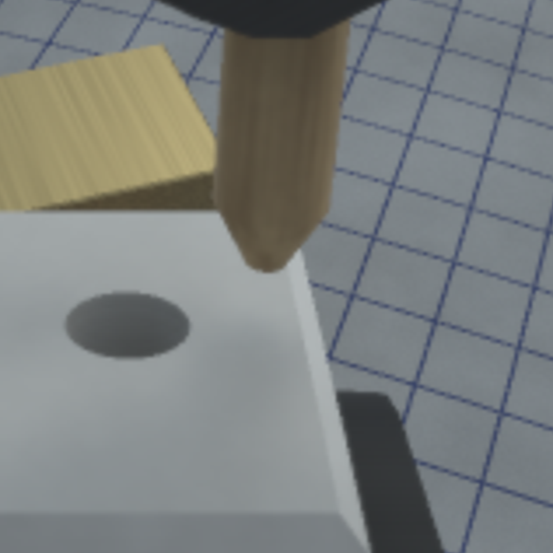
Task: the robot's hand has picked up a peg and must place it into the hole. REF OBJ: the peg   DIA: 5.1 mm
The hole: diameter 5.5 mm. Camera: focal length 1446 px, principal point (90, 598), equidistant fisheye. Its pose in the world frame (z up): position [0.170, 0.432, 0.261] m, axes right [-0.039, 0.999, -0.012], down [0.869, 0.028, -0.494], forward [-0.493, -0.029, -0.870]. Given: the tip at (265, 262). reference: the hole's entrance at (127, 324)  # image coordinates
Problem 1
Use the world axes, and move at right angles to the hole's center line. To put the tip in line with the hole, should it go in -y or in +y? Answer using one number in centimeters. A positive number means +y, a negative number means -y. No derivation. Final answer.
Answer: -0.6
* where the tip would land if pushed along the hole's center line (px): (261, 308)
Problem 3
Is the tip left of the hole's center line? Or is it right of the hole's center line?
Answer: right
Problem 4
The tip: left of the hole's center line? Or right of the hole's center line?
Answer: right
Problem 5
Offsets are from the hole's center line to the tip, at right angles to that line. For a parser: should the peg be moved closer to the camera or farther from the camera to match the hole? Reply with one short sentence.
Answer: It should be moved closer to the camera.
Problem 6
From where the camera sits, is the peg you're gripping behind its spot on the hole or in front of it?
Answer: Behind
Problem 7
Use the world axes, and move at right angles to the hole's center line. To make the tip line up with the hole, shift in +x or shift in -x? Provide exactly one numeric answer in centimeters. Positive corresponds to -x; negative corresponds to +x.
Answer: -0.2
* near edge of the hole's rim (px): (123, 358)
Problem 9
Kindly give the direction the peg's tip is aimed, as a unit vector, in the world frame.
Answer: [0.33, -0.02, -0.95]
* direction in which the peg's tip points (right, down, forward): [-0.02, 0.75, 0.66]
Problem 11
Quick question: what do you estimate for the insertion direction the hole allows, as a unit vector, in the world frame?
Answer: [0.30, 0.00, -0.95]
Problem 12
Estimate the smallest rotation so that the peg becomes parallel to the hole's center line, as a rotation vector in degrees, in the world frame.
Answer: [1, 2, 0]
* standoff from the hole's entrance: 0.2 cm
